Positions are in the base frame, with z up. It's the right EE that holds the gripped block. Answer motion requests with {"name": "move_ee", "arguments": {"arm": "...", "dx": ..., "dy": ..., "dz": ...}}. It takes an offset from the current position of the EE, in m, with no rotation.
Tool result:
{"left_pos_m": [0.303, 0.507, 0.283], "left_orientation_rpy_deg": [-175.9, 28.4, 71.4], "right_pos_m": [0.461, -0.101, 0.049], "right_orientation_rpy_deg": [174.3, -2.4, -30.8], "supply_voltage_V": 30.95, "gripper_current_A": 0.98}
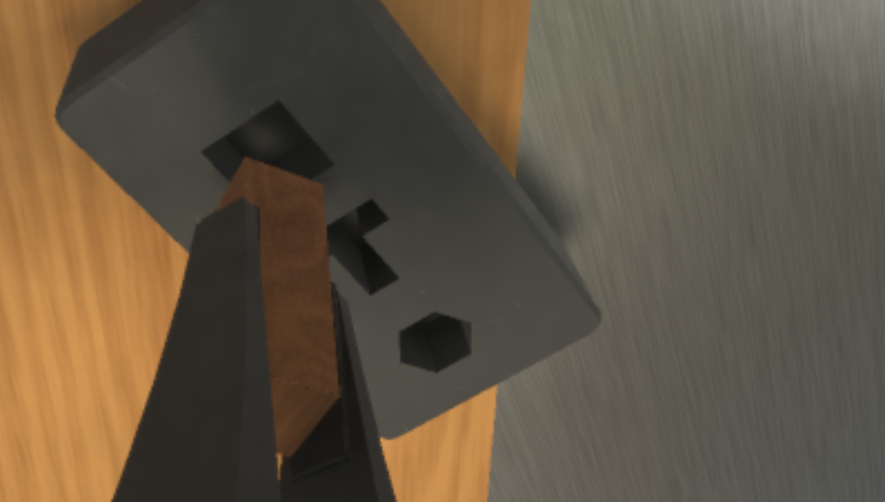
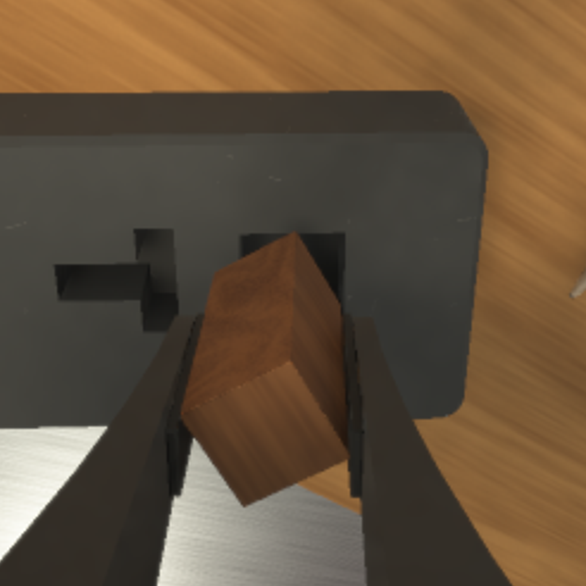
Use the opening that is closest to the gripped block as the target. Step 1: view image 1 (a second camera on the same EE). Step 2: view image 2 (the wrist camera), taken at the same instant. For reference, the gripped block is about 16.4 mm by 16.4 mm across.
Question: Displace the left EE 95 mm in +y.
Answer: {"name": "move_ee", "arguments": {"arm": "left", "dx": 0.000, "dy": 0.095, "dz": 0.000}}
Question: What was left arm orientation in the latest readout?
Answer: [-175.9, 28.4, 71.4]
